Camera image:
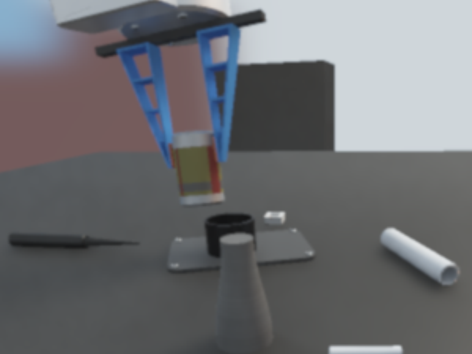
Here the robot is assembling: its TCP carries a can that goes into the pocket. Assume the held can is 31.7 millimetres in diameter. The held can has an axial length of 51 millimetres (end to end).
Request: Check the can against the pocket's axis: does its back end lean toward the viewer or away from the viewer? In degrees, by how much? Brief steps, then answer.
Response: If it were straight, the can would be seen about 77° from end-on
It's seen about 86° from end-on
Its back end leans 86 - 77 = 9° away from the viewer, so its lower end points toward the viewer
=> Away, 9°

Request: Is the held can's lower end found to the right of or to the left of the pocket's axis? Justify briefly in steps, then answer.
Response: Lower end at (202, 204), pocket at (229, 218)
Gap along the axis ≈ 9.9 mm
Pushed straight in, it lands at (204, 217)
Its miss has a component of 24.9 px to the left
Scale that way ≈ 1.37 px/mm
Offset = 24.9 / 1.37 = 18.2 mm
=> Left

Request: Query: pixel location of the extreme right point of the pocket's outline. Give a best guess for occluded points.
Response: (252, 216)

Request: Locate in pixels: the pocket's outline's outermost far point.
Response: (228, 213)

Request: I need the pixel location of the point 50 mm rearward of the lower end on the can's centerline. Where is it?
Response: (193, 133)

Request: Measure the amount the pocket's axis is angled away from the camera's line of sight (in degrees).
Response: 75°

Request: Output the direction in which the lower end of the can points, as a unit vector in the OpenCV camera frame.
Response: [0.08, 0.97, 0.23]
